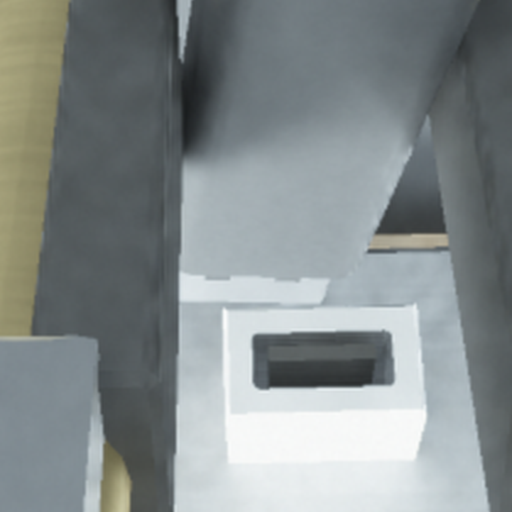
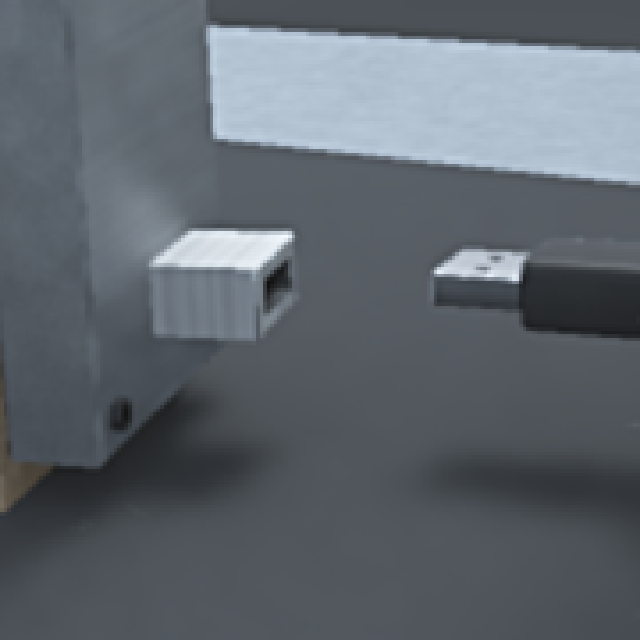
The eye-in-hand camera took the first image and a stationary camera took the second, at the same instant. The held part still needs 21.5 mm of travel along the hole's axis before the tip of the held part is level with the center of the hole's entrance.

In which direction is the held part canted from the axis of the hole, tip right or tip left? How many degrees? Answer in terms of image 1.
left, 7 deg

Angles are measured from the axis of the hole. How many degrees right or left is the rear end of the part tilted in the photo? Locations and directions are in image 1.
7° right.

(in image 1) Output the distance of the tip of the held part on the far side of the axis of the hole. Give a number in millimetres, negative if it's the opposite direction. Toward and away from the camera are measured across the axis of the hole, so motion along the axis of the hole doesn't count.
-0.5

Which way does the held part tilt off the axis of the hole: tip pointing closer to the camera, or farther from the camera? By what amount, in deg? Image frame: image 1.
closer, 1 deg
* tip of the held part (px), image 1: (244, 275)
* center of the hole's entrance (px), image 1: (322, 359)
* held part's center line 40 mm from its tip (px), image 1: (318, 24)
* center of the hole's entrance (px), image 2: (277, 285)
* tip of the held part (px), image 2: (447, 277)
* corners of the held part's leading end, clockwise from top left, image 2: (430, 272), (462, 249), (462, 281), (431, 305)
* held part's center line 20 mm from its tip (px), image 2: (598, 287)
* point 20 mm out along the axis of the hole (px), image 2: (424, 291)
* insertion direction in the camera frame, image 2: [-0.88, -0.03, 0.47]
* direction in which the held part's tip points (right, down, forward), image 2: [-0.82, -0.07, 0.57]
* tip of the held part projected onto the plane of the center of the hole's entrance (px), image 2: (291, 272)
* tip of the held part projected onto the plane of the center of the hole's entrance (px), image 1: (247, 361)

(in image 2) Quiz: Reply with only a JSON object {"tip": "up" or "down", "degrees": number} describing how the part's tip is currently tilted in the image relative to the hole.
{"tip": "up", "degrees": 2}

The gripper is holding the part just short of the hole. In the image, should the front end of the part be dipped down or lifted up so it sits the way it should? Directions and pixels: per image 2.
down
